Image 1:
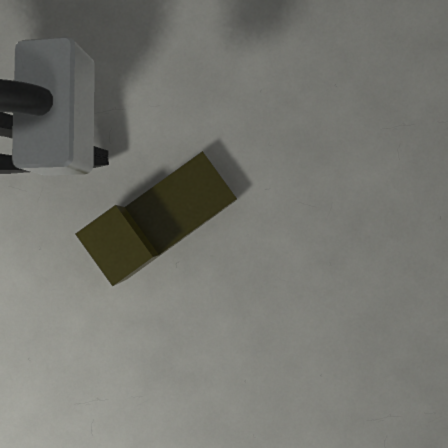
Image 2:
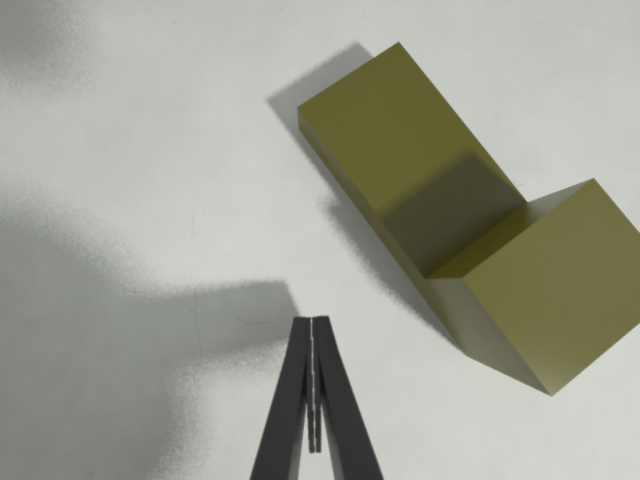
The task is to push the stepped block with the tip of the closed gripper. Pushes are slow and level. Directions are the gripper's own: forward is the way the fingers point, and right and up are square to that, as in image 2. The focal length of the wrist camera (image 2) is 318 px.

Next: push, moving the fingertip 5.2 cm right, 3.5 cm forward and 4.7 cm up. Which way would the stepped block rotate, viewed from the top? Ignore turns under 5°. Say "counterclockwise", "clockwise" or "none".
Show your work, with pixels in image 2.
The push goes from [311, 336] to [445, 170].
In image 2, it goes mostly up.
The center of mass is at [462, 223].
The push's line passes left of the center of mass.
Pushing up, left of the center of mass, turns it clockwise.
Answer: clockwise
